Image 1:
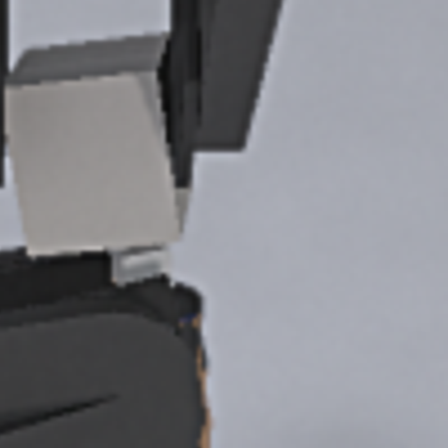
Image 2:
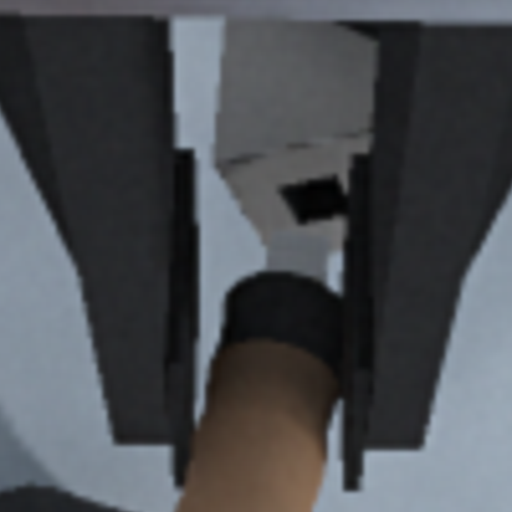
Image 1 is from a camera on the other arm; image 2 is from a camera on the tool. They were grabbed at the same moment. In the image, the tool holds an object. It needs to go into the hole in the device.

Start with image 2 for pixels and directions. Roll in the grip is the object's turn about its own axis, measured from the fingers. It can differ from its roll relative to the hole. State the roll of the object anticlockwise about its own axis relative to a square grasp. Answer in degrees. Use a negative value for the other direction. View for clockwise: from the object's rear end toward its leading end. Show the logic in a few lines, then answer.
Across its leading end, its midline runs from [273, 246] to [330, 254]
Square in the fingers, that would run from [273, 246] to [330, 254]
So it's rolled about 0°
Final answer: 0

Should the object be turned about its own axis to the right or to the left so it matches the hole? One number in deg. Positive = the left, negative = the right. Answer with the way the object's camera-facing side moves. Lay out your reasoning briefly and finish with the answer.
Across its leading end, its midline runs from [273, 246] to [330, 254]
Matched to the hole, that would run from [274, 253] to [328, 247]
So it's rolled about 22° to the right
Final answer: 22

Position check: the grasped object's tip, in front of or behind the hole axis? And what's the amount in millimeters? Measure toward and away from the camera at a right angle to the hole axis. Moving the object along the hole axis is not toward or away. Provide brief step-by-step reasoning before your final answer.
Image 2: leading end at [301, 250], hole at [317, 200]
Image 1: leading end at [139, 242], hole at [110, 222]
Let g be the gap along the axis, d the offset away from image 2's camera, and s the offset to the right in image 2
s ≈ -1.1 mm
In image 2 it looks 4.1 mm out along the axis: 0.78 g + 0.63 d = 4.1
In image 1 it looks 2.5 mm across the axis (right is positive): 0.98 d + 0.2 s = 2.5
Solving: g = 3.0 mm, d = 2.8 mm
Final answer: Behind, 2.8 mm

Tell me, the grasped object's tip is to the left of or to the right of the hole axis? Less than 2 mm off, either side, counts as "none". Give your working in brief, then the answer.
Leading end at [301, 250], hole at [317, 200]
Gap along the axis ≈ 3.1 mm
Pushed straight in, it lands at [303, 221]
Its miss has a component of 12.9 px to the left
Scale that way ≈ 12.09 px/mm
Offset = 12.9 / 12.09 = 1.1 mm
Final answer: none

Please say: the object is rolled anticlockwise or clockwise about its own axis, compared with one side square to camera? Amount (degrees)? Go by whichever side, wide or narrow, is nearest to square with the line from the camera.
Can't tell exactly from this view: probably between 10° clockwise and 23° anticlockwise. I'd look again from closer, or from another side.

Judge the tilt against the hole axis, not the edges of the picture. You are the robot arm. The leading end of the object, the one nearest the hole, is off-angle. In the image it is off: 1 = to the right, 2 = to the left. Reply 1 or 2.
1

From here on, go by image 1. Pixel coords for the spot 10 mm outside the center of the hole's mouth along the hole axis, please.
[125, 319]

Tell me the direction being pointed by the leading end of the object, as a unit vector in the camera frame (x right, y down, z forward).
[-0.09, -0.90, -0.42]

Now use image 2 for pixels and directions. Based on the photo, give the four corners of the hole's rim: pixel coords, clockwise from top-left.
[277, 187], [335, 175], [355, 213], [299, 224]

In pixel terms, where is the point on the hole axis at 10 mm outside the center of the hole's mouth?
[312, 299]

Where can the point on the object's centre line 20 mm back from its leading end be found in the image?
[259, 450]

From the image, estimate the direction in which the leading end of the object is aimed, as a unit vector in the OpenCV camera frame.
[0.17, -0.83, 0.53]

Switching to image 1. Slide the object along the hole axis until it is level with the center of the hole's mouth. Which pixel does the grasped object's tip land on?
[135, 212]
